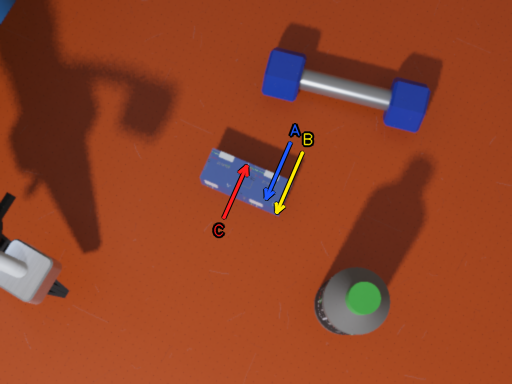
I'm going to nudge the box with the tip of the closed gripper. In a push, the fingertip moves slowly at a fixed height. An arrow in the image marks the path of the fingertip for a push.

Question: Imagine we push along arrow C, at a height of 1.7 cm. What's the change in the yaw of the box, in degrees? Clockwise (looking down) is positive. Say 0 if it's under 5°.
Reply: 44
